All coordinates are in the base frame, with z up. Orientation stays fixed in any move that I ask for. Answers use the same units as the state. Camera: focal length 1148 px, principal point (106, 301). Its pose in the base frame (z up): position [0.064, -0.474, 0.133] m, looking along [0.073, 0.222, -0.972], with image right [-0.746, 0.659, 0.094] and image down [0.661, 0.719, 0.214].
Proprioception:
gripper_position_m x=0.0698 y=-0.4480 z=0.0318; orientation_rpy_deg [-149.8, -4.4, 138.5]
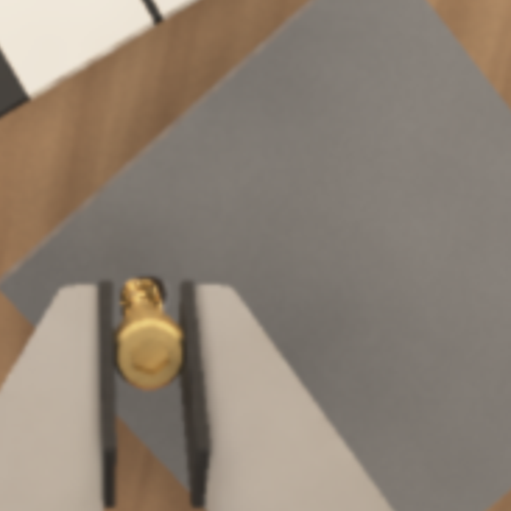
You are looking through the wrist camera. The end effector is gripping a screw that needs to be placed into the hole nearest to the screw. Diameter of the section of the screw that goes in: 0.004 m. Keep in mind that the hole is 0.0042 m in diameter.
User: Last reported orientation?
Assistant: [-149.8, -4.4, 138.5]
